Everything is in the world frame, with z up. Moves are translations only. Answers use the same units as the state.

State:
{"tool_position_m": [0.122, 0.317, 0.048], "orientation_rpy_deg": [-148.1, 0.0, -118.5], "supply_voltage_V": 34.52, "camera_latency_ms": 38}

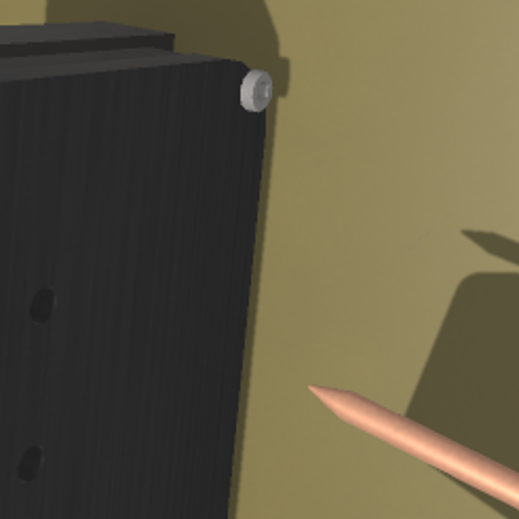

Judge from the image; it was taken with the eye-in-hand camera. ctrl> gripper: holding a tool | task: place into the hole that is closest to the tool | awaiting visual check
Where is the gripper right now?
[0.122, 0.317, 0.048]
